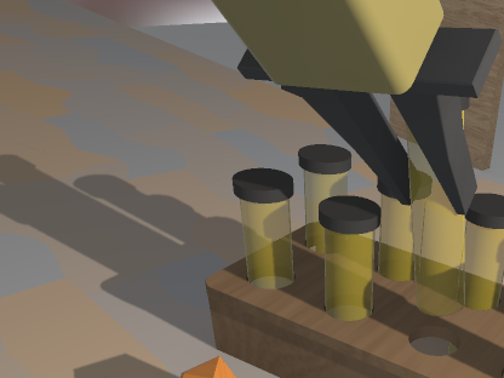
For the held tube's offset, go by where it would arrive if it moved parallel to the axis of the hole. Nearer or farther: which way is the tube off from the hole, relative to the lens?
Farther
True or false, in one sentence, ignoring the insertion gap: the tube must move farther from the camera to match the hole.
False, it must not move farther from the camera.
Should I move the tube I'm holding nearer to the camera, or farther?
I should move it nearer.
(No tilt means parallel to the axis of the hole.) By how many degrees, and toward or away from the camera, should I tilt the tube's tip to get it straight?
3.4 degrees, away from the camera.
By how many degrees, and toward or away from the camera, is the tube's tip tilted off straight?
3.4 degrees, toward the camera.
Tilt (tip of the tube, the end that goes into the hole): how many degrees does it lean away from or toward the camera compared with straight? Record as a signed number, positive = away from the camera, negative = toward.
-3.4°
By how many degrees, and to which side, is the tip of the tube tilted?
7.7° to the right
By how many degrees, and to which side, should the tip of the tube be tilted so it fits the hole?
7.7° to the left
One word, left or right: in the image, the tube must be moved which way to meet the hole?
left
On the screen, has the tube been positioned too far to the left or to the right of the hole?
It has been positioned too far to the right.
